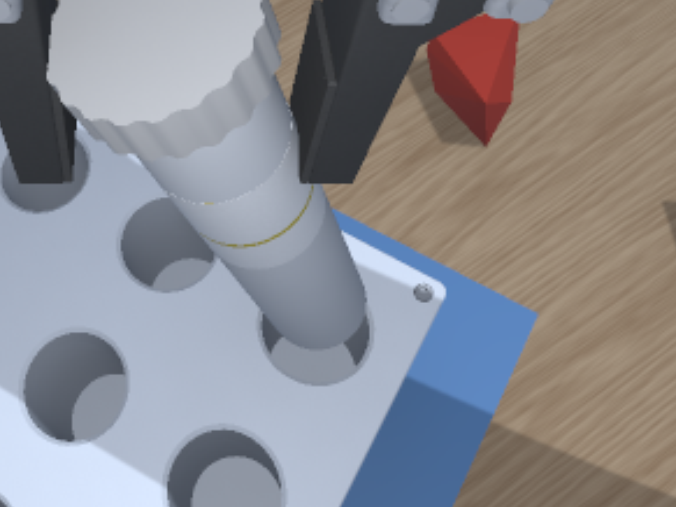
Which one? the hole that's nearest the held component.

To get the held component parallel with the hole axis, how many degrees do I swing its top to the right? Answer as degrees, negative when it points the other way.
11

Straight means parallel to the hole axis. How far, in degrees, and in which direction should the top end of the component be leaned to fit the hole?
11° to the right

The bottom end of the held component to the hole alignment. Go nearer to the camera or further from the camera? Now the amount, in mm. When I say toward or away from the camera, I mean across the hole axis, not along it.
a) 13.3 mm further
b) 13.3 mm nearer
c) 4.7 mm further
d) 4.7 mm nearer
d

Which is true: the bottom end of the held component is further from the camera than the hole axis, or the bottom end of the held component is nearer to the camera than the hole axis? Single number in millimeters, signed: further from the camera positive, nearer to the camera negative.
4.7
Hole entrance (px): (314, 325)
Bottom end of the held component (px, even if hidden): (316, 301)
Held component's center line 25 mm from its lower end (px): (299, 271)
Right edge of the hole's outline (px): (369, 333)
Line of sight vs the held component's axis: 19°
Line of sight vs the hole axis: 15°

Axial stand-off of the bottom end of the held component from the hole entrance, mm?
Hard to tell when looking along the axis: about 0 to 18 mm. A side view would settle it.
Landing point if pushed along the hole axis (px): (316, 309)
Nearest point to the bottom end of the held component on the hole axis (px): (315, 317)
